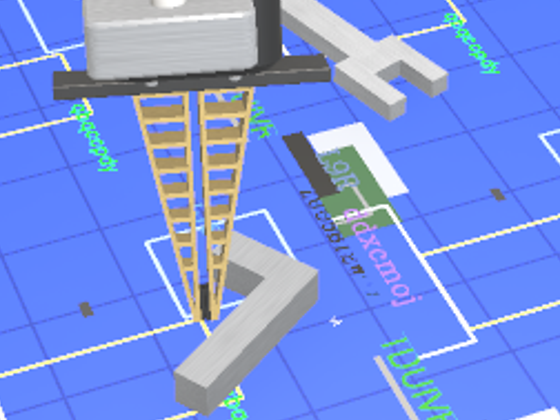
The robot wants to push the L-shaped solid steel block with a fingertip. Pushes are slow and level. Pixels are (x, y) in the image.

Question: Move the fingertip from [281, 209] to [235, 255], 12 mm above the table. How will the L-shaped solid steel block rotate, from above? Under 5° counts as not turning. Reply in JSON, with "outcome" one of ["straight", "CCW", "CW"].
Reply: {"outcome": "CCW"}
